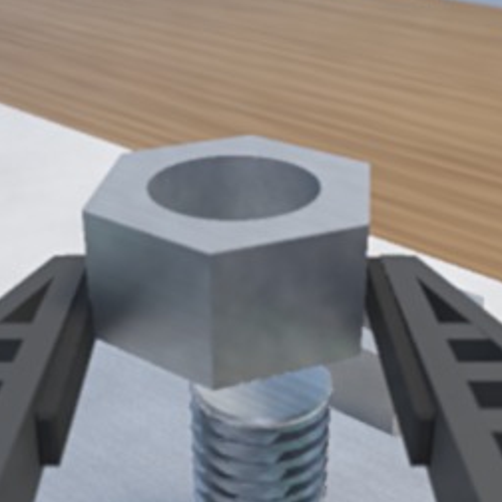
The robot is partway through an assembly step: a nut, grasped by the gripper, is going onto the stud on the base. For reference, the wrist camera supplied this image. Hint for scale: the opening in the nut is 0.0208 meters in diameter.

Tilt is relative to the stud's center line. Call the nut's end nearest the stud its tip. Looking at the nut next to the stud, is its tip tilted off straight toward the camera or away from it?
Its tip is tilted off toward the camera.

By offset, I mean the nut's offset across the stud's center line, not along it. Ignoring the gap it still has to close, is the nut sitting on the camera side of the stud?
Yes

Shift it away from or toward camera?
Away

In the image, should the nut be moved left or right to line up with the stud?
Right

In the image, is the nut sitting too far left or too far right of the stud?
Left

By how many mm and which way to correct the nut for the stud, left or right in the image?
3.6 mm right
